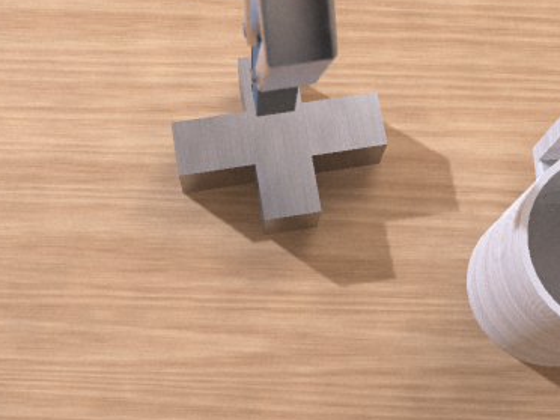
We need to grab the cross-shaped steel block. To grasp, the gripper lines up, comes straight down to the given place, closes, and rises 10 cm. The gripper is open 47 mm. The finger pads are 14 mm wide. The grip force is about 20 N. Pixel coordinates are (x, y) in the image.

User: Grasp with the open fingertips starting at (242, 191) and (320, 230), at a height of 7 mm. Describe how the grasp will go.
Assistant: A finger hits the cross-shaped steel block on the way in.
